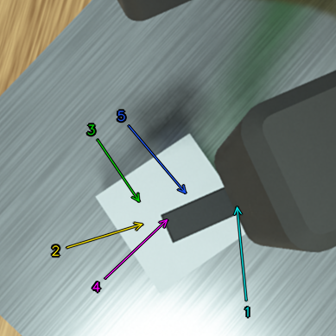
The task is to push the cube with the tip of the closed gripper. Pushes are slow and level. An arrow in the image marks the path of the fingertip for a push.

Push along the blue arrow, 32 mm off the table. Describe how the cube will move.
It slides, and turns clockwise by about 20° (seen from above).
